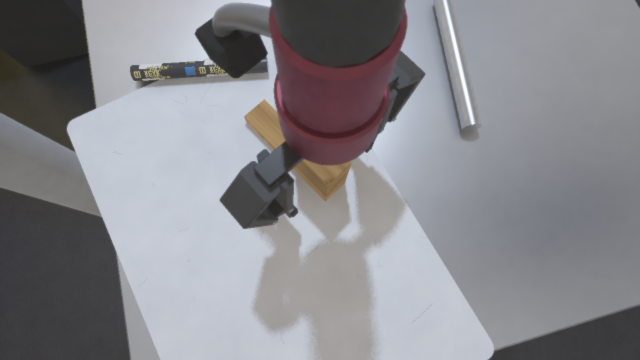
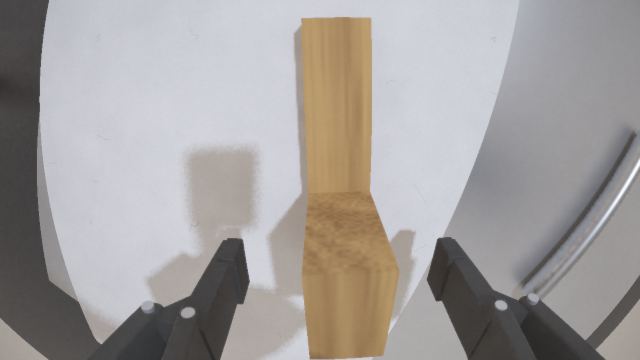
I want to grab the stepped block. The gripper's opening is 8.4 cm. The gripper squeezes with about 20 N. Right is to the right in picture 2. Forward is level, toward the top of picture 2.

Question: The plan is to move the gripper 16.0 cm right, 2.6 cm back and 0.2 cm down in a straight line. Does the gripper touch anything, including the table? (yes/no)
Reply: yes
